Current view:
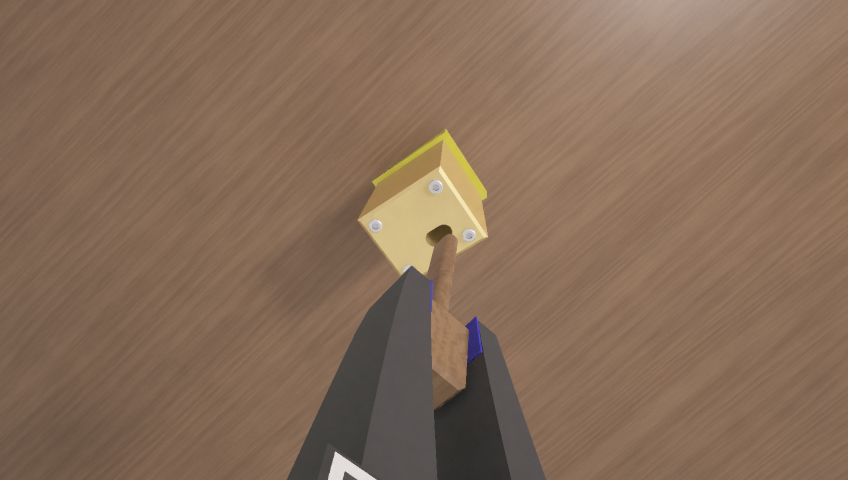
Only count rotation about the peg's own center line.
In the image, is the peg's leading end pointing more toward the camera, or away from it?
Away
